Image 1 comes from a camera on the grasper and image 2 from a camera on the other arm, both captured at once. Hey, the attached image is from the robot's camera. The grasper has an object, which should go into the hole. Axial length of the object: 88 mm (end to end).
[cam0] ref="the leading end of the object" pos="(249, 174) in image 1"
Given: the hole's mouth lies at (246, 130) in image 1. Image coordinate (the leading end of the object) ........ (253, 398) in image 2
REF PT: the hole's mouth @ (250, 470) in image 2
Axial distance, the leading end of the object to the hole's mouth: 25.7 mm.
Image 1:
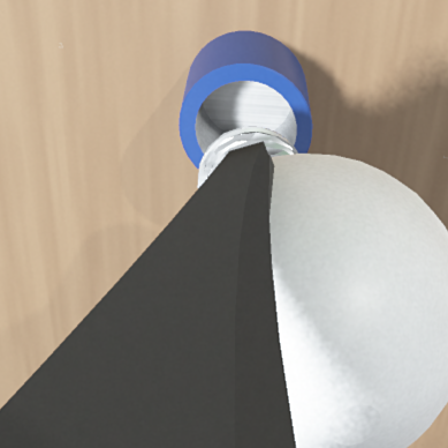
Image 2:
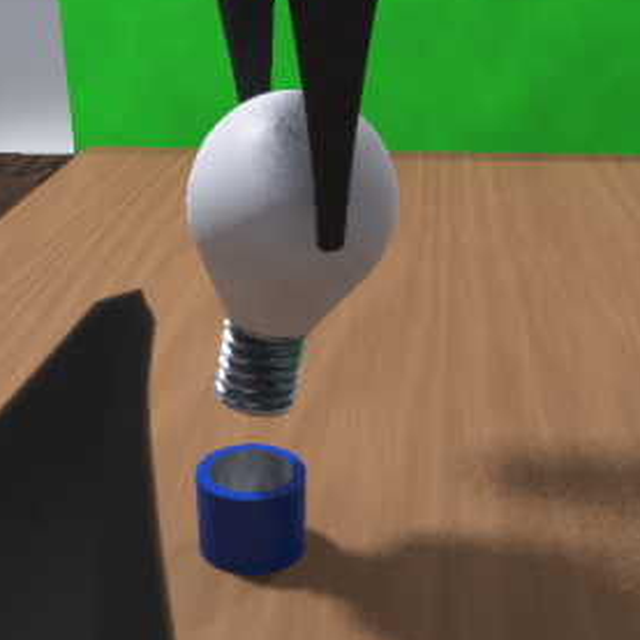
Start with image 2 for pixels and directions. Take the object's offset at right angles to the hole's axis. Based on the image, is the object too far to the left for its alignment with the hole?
No
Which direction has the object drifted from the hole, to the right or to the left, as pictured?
It has drifted to the right.
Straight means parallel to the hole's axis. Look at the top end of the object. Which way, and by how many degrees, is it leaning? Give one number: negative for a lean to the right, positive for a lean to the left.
-11°
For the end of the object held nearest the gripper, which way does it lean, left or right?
right
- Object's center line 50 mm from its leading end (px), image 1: (297, 288)
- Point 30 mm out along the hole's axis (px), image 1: (244, 181)
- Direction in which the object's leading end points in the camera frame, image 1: [-0.26, -0.57, 0.78]
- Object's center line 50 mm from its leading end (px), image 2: (285, 238)
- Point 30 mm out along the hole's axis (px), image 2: (249, 385)
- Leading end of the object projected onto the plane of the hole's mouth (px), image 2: (254, 471)
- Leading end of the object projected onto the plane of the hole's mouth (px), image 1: (250, 131)
